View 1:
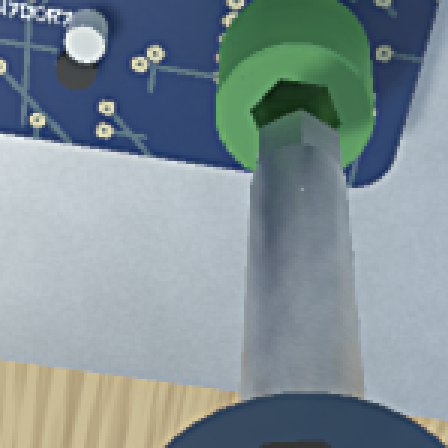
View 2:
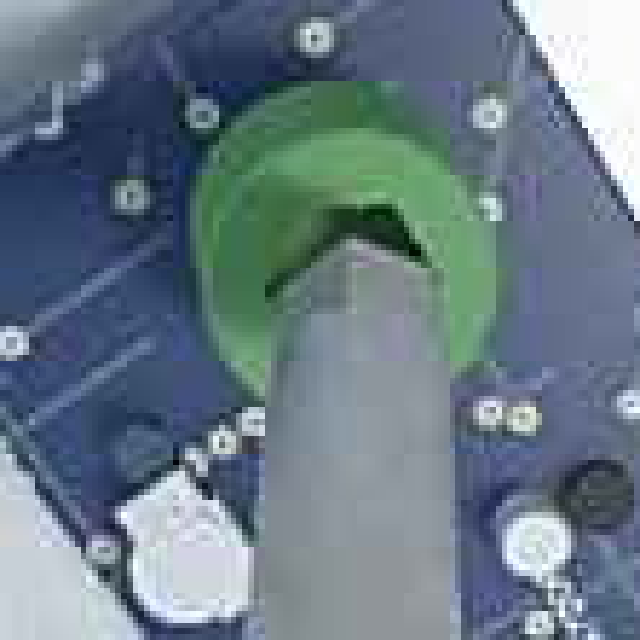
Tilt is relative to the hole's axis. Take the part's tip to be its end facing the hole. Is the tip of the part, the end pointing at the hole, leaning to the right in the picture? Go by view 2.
Yes
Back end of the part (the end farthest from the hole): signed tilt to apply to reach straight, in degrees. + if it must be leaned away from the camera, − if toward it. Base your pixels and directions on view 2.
-3.8°
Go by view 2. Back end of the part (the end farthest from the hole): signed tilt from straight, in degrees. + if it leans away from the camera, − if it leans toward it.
3.8°
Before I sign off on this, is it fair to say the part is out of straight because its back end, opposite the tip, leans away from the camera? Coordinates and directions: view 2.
Yes
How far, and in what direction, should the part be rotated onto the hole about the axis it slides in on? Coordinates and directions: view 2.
23.2 degrees counterclockwise
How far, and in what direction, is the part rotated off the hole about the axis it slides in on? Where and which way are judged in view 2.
23.2 degrees clockwise
